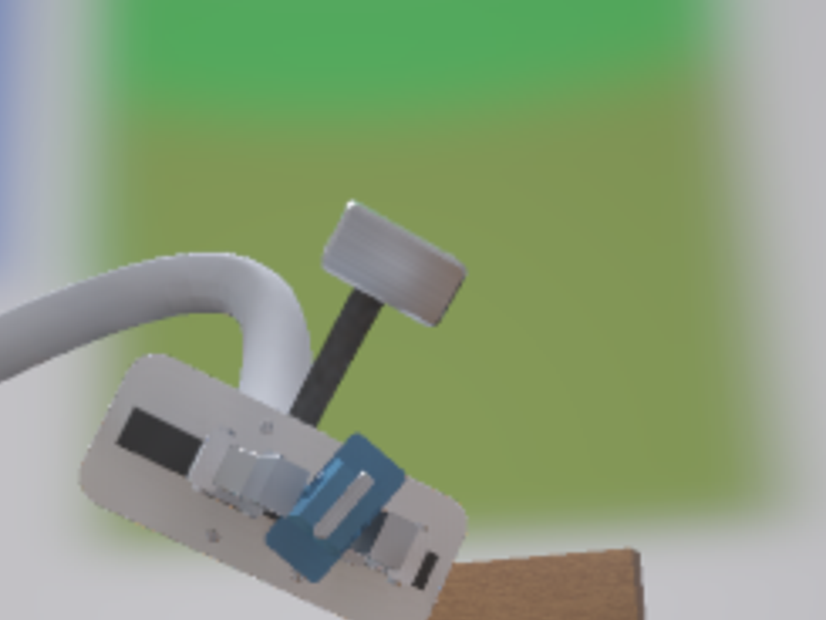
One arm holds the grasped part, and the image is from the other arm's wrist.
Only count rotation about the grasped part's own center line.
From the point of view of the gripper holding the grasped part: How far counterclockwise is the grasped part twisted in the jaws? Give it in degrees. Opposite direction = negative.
14.9

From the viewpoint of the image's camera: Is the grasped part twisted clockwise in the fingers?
Yes
